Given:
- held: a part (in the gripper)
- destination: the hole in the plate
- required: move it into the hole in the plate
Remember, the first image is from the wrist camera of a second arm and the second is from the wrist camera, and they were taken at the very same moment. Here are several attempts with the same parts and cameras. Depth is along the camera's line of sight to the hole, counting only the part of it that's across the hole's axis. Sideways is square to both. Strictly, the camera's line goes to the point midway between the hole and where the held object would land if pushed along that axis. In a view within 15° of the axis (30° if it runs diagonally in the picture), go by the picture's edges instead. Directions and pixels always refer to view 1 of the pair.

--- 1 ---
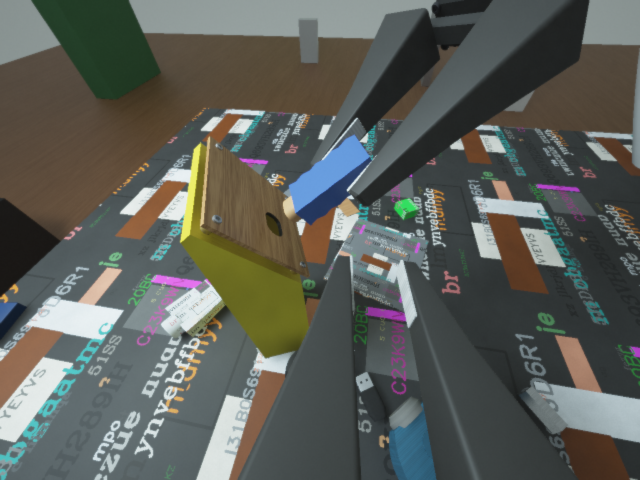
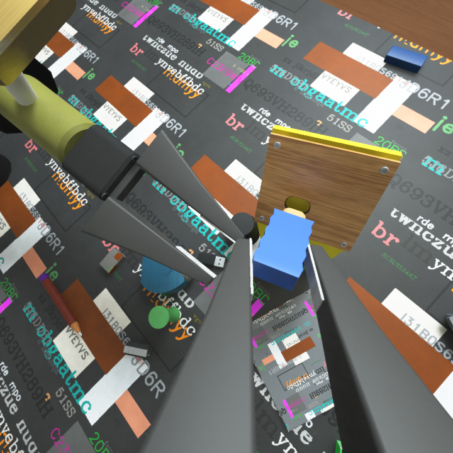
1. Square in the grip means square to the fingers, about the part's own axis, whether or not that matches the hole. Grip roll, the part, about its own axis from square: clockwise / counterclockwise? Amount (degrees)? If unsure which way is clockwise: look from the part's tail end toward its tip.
clockwise, 2 degrees
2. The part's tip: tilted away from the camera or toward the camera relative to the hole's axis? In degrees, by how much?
toward, 1 degree
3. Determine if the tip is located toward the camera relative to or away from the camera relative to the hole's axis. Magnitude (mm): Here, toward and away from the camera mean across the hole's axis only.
away, 0.1 mm
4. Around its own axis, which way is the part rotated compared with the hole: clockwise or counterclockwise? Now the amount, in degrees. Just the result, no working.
clockwise, 3 degrees
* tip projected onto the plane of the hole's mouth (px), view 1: (274, 224)

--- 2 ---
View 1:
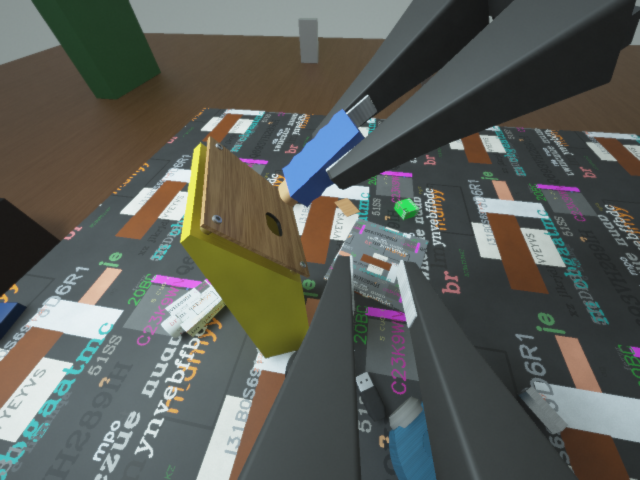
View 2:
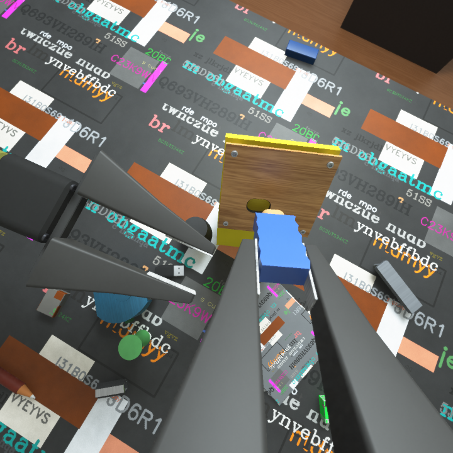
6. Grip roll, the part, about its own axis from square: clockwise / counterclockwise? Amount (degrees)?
0 degrees
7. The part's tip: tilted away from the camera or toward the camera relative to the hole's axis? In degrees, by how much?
away, 3 degrees
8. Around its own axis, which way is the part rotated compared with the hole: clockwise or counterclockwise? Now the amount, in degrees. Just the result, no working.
counterclockwise, 2 degrees
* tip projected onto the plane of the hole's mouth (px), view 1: (267, 211)

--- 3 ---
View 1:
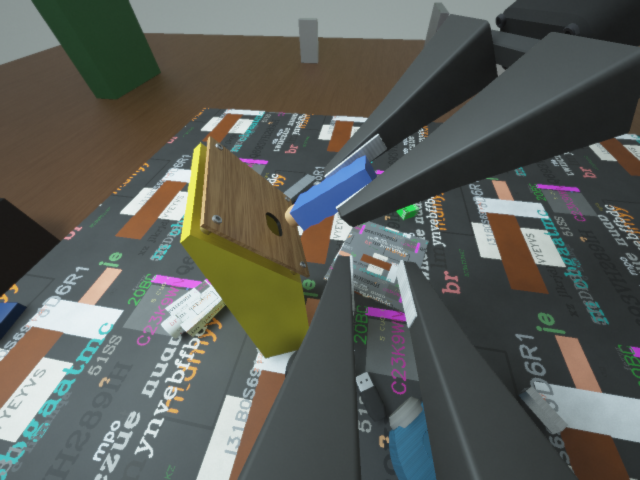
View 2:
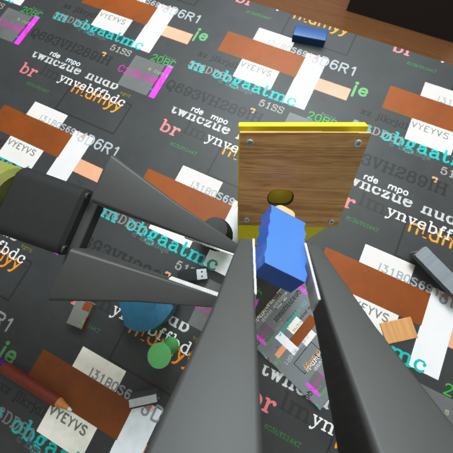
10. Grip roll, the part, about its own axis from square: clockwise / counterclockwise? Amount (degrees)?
clockwise, 22 degrees
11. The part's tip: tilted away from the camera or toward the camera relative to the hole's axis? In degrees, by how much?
away, 7 degrees
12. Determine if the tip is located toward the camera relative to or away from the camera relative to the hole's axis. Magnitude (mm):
away, 4.4 mm
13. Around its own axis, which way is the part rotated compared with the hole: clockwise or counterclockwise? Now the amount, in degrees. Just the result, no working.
clockwise, 27 degrees
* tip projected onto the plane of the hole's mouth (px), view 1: (280, 226)
